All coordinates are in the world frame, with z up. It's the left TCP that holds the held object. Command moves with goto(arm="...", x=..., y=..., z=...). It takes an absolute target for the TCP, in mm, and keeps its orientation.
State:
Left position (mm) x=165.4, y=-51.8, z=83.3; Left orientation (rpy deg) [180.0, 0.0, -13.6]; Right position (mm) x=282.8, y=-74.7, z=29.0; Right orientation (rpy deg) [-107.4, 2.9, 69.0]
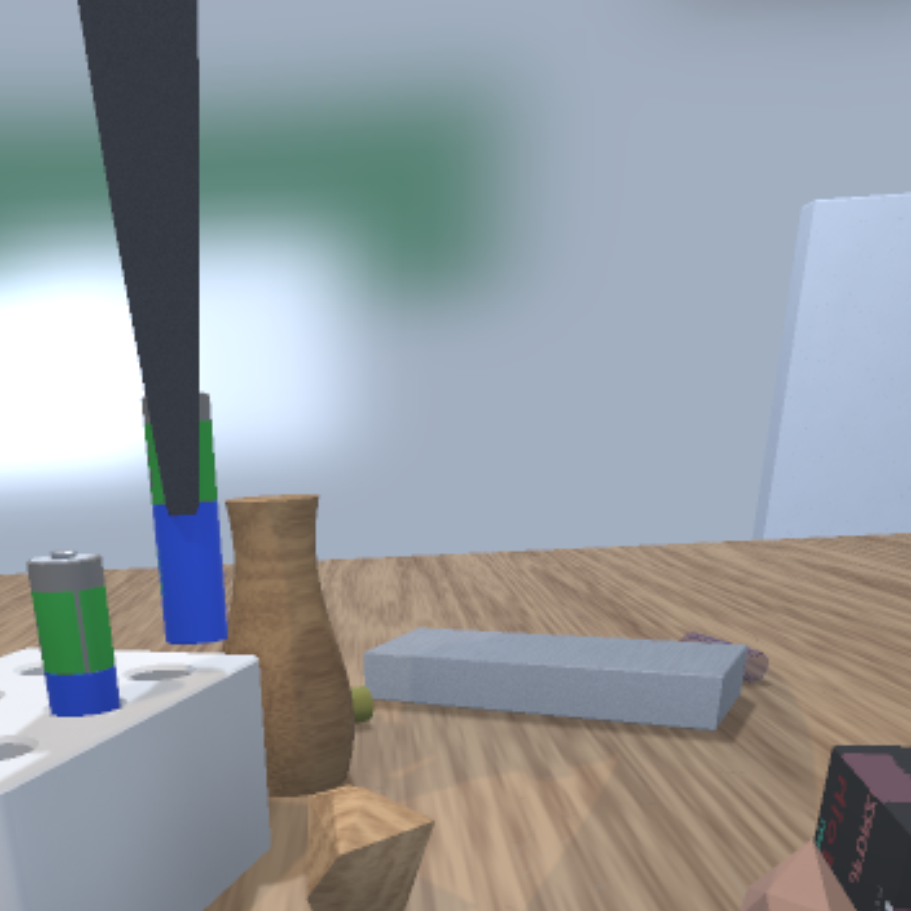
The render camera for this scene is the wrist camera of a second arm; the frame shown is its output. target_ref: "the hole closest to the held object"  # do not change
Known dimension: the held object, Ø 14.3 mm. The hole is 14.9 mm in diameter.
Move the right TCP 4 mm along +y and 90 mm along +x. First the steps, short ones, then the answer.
Now at x=282.8, y=-74.7, z=29.0
Move by x=90.0, y=4.0, z=0.0
x: 282.8 + 90.0 = 372.8
y: -74.7 + 4.0 = -70.7
z: 29.0 + 0.0 = 29.0
=> goto(arm="right", x=372.8, y=-70.7, z=29.0)
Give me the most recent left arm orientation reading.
[180.0, 0.0, -13.6]
